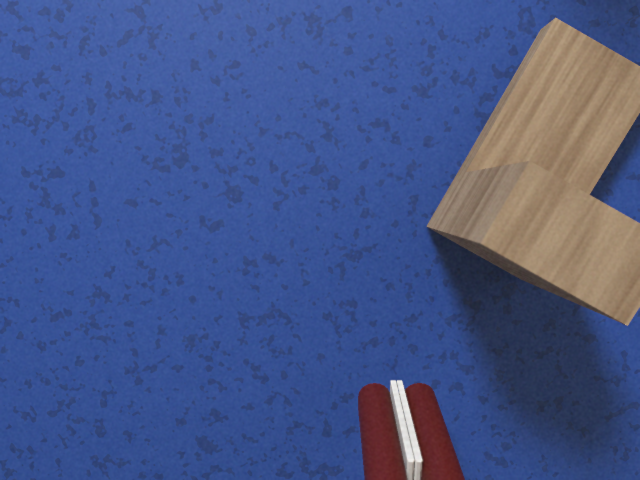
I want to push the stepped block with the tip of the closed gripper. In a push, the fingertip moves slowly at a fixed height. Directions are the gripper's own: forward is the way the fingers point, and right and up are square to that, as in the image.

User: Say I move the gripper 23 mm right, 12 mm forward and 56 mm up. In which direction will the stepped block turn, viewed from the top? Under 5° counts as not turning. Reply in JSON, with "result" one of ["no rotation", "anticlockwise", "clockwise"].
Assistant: {"result": "clockwise"}
